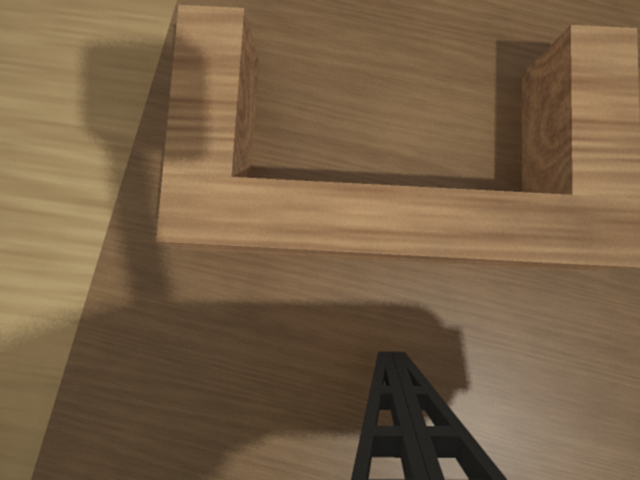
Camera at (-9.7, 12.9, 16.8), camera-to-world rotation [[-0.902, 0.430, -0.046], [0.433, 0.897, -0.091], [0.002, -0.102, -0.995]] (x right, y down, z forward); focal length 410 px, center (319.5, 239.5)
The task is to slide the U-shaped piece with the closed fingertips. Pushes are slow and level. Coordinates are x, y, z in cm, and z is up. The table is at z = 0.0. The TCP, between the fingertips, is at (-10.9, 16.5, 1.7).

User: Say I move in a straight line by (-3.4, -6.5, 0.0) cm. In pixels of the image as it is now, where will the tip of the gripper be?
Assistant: (393, 158)

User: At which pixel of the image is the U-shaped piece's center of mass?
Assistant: (393, 179)

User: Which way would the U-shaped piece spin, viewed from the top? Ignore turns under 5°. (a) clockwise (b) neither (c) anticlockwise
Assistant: b
